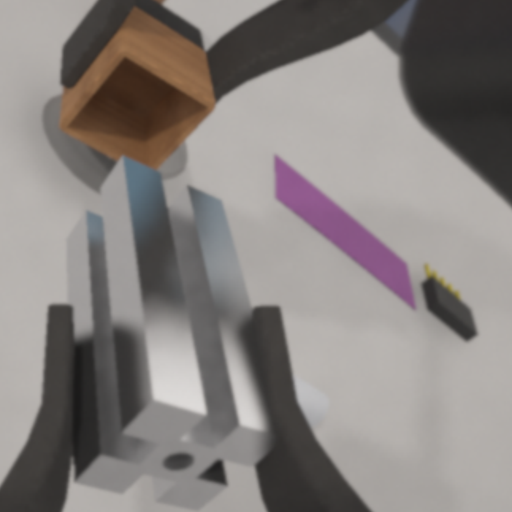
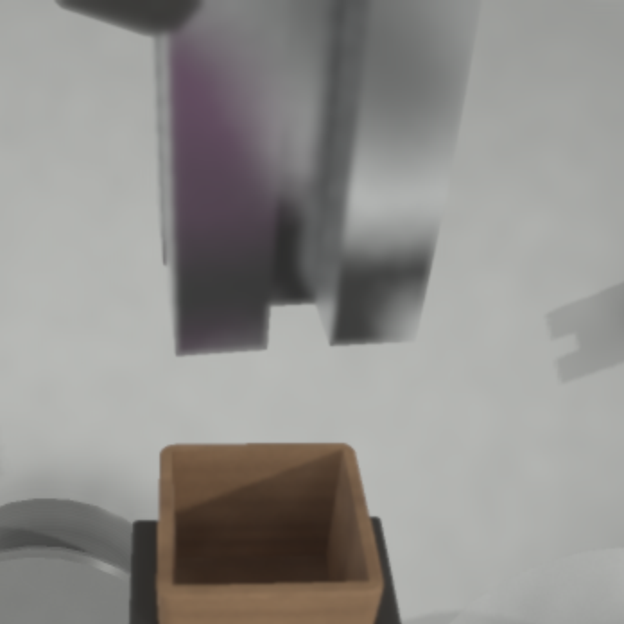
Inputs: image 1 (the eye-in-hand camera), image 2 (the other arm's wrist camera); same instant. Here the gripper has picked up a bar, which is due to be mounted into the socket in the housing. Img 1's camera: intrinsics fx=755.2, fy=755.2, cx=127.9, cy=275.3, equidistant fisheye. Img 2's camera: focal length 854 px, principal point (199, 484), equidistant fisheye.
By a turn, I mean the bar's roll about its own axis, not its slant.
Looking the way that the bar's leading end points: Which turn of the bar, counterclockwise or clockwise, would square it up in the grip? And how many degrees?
28.8° counterclockwise
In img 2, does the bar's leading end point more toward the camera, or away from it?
Away
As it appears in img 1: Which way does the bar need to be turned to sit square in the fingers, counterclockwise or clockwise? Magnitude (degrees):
28.8° counterclockwise
